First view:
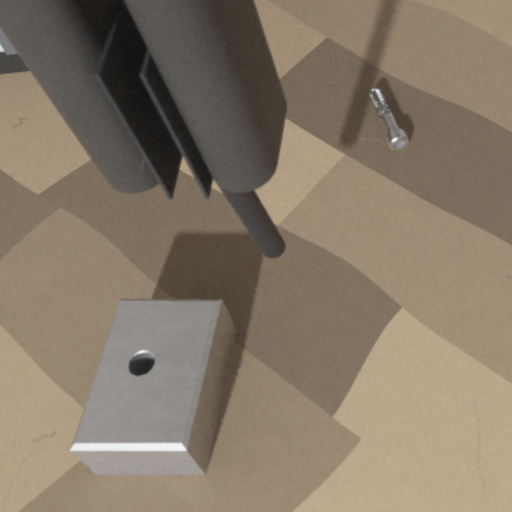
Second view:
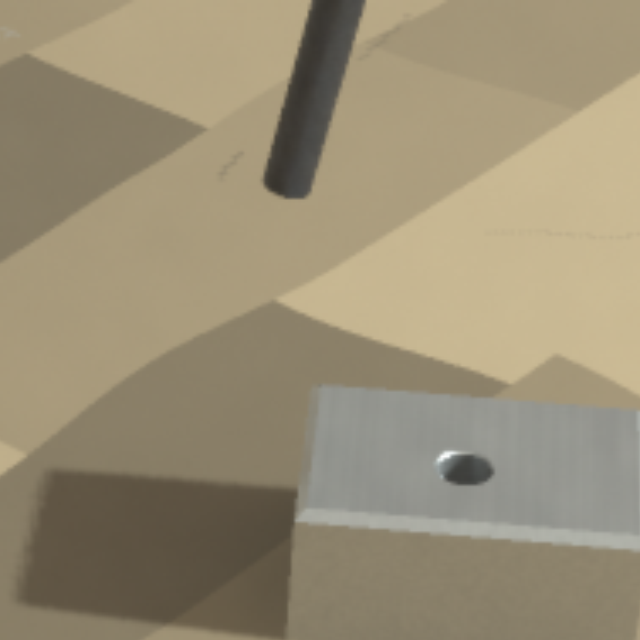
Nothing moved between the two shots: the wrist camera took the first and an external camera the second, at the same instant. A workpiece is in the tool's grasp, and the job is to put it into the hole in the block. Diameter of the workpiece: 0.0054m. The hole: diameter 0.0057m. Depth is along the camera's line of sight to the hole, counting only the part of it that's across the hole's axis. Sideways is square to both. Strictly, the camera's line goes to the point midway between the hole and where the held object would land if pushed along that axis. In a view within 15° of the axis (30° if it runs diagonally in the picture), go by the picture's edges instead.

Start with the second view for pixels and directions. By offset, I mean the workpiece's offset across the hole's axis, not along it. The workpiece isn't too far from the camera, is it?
Yes, it is.
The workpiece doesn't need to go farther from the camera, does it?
No, it doesn't.
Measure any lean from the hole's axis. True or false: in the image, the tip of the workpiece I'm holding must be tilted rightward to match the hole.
True
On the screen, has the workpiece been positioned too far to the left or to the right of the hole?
It has been positioned too far to the left.
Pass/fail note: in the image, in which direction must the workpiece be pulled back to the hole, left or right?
Right
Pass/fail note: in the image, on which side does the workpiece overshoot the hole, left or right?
Left
